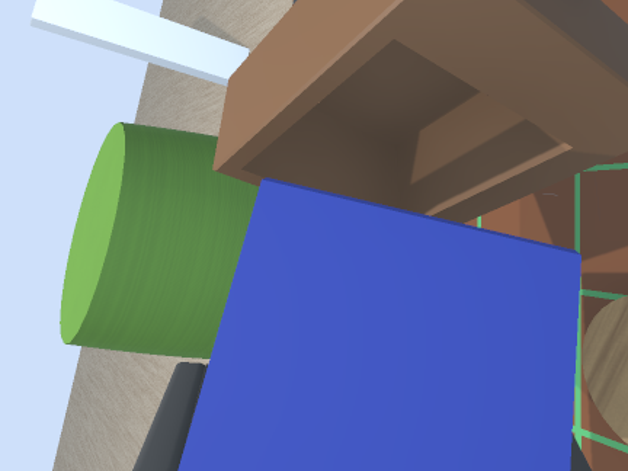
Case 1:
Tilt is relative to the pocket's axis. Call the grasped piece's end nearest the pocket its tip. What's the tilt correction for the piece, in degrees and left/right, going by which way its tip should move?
15° left
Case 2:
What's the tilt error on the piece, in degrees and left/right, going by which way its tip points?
15° right
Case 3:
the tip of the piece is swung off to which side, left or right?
right
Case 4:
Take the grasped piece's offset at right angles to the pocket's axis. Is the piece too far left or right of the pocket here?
left
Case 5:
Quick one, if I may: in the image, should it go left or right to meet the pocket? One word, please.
right
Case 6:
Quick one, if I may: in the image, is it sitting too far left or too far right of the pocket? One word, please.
left
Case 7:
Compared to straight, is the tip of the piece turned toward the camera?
Yes
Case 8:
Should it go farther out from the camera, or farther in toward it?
Farther in toward the camera, 2.5 mm.
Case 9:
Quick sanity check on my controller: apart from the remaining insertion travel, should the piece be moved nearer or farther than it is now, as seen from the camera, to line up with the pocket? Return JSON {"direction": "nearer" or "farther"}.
{"direction": "nearer"}
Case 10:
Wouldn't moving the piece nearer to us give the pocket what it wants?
Yes
